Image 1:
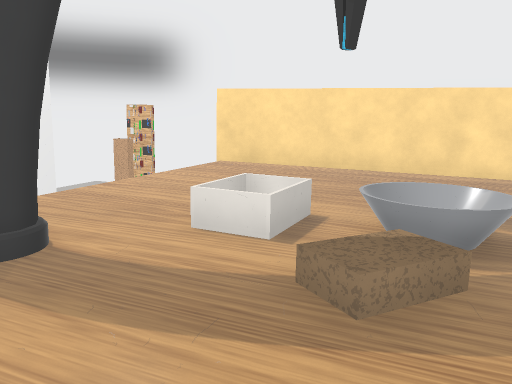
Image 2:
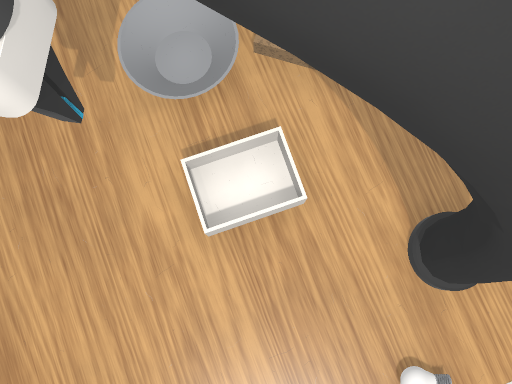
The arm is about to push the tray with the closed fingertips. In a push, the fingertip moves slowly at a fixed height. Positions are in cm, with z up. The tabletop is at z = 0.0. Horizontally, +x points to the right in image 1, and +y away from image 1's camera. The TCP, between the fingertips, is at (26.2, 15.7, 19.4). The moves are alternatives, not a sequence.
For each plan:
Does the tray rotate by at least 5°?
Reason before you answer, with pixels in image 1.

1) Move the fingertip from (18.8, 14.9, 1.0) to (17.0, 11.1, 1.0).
Center of mass: (255, 206)
Path: (281, 199) to (268, 205)
The line of the push goes through the center of mass.
That leaves almost no lever to turn it.
Answer: No

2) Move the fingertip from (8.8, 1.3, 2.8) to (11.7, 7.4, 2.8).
Center of mass: (255, 206)
Path: (184, 206) to (220, 195)
Looking along the push, its line passes 3.2 cm left of the center of mass.
Pushing on the left turns it clockwise.
Answer: Yes

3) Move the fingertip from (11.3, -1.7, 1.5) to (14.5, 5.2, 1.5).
Center of mass: (255, 206)
Path: (208, 229) to (246, 212)
Looking along the push, its line passes 0.2 cm right of the center of mass.
That leaves almost no lever to turn it.
Answer: No
